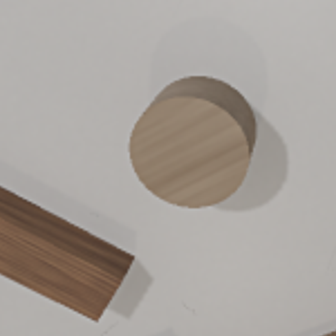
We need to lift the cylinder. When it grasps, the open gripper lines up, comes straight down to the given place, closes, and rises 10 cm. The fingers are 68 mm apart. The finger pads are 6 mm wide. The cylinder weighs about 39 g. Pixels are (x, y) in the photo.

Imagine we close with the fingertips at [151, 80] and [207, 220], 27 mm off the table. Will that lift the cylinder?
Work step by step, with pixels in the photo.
Way in: clear.
The fingers overlap it by 4 mm from their tips.
Width at the pads: 50 mm
Once gripped, the pads press on it about 5° from head-on.
Weight: about 39 g
Center of mass: [196, 141], 5 mm horizontally from the middle of where it's gripped
The pads can hold that.
Answer: Yes.
